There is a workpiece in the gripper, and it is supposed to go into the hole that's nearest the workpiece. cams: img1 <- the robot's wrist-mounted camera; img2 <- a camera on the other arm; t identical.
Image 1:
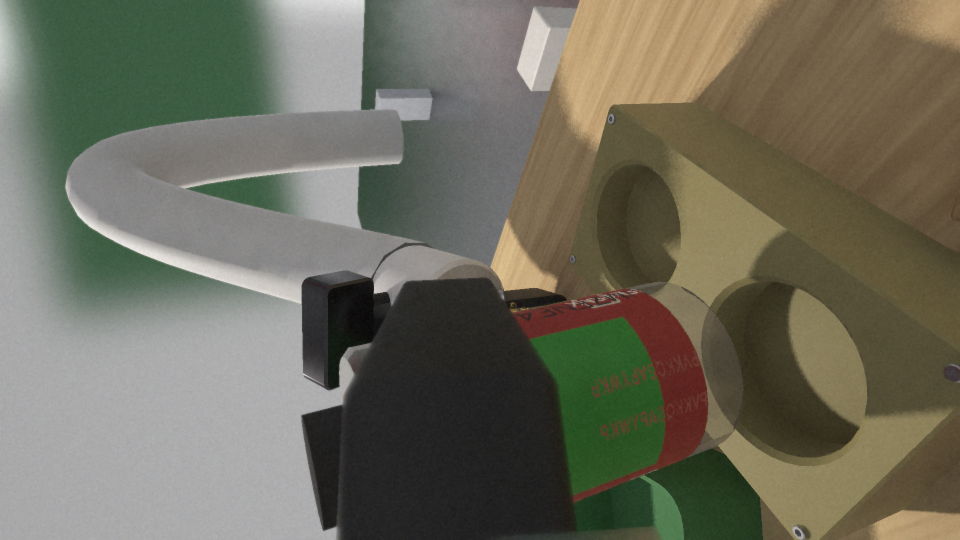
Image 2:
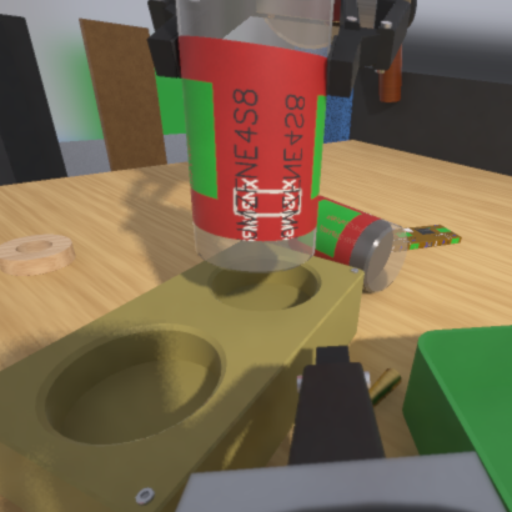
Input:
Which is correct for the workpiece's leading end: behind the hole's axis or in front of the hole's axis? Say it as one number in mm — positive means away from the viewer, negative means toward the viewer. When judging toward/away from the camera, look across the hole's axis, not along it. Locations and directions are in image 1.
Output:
+11.7
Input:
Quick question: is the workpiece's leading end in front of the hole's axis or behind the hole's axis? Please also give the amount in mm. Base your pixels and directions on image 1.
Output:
behind, 11.7 mm
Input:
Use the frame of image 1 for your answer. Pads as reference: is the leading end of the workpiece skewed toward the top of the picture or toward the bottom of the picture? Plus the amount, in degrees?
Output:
up, 1°
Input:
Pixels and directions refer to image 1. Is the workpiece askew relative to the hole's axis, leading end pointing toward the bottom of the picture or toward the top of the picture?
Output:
up
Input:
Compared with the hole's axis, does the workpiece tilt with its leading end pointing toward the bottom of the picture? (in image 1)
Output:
no
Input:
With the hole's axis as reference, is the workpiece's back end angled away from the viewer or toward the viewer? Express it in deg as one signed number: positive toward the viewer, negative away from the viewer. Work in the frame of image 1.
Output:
+2
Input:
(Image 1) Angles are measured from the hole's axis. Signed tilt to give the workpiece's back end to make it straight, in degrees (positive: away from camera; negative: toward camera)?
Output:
+2°
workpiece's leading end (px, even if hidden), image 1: (676, 363)
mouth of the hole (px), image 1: (771, 369)
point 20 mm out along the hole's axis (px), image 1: (723, 382)
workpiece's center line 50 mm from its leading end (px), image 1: (544, 402)
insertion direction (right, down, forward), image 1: [0.92, -0.13, 0.36]
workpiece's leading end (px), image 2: (257, 249)
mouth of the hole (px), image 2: (266, 279)
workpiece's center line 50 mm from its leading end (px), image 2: (257, 138)
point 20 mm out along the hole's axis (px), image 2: (265, 245)
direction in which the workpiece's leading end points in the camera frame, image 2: [-0.12, 0.89, 0.44]
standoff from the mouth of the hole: 24.8 mm
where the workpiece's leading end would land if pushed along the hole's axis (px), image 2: (258, 293)
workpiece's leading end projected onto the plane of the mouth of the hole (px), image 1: (734, 348)
